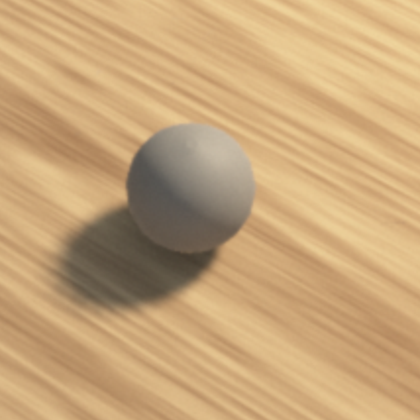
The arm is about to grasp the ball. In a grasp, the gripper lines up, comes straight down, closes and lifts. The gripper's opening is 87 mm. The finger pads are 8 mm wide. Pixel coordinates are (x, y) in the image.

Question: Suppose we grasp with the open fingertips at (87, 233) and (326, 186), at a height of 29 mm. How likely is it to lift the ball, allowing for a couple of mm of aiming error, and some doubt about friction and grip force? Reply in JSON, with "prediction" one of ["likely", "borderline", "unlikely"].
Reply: {"prediction": "unlikely"}
